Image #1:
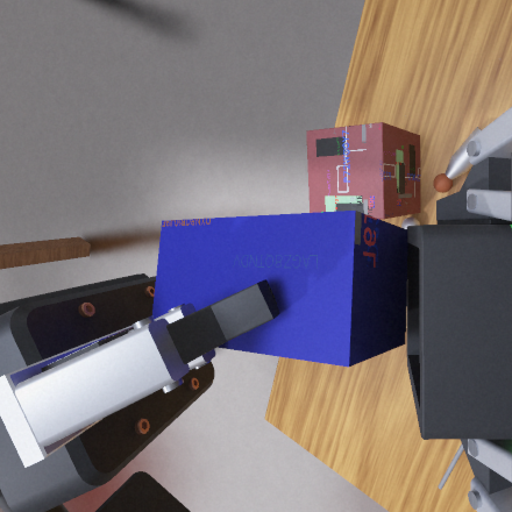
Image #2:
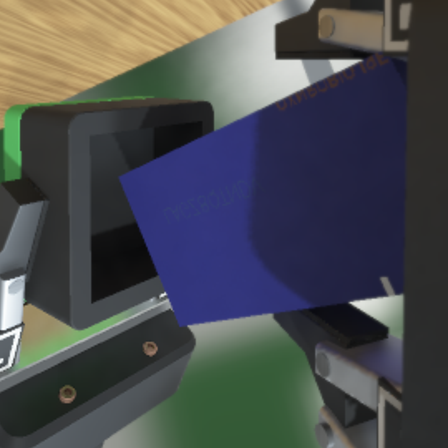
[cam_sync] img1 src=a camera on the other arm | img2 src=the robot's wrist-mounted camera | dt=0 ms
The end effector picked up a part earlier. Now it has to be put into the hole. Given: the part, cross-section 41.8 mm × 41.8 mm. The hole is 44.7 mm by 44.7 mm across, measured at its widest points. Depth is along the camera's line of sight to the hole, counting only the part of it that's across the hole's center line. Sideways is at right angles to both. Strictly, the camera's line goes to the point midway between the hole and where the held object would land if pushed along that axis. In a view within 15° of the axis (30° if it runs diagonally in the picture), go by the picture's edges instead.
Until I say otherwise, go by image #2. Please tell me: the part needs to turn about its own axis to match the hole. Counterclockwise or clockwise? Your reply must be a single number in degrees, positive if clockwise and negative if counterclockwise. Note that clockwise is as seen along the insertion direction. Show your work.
Across its tip, its midline runs from [169, 156] to [226, 289]
Matched to the hole, that would run from [176, 154] to [220, 293]
So it's rolled about 8° counterclockwise
Answer: +8
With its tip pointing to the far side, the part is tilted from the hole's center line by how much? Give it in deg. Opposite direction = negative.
+11
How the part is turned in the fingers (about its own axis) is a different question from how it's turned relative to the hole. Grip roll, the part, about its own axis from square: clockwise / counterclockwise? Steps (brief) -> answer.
Across its tip, its midline runs from [169, 156] to [226, 289]
Square in the fingers, that would run from [176, 154] to [220, 294]
So it's rolled about 8° counterclockwise
Answer: counterclockwise
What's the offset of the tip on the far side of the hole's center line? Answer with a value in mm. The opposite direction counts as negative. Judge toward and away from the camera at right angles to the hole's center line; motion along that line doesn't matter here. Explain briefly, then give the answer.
Image #2: tip at [197, 221], hole at [152, 203]
Image #1: tip at [383, 286], hole at [412, 311]
Let g be the gap along the axis, d the offset away from image #2's camera, and s the offset downward in image #2
s ≈ 1.8 mm
In image #2 it looks 14.3 mm out along the axis: 0.72 g + 0.7 d - 0.01 s = 14.3
In image #1 it looks 8.9 mm out along the axis: 1.0 g - 0.05 d - 0.07 s = 8.9
Solving: g = 9.6 mm, d = 10.6 mm
Answer: +10.6
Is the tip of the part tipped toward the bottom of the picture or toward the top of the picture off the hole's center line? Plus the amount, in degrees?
22° down
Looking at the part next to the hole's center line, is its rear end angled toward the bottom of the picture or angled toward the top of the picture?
up
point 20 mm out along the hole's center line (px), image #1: [352, 311]
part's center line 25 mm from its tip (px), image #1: [318, 283]
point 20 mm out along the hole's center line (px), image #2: [203, 216]
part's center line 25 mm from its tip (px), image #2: [260, 201]
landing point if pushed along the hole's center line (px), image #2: [174, 215]
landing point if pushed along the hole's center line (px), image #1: [413, 286]
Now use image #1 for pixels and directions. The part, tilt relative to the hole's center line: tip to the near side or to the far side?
near side
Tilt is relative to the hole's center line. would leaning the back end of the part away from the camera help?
no
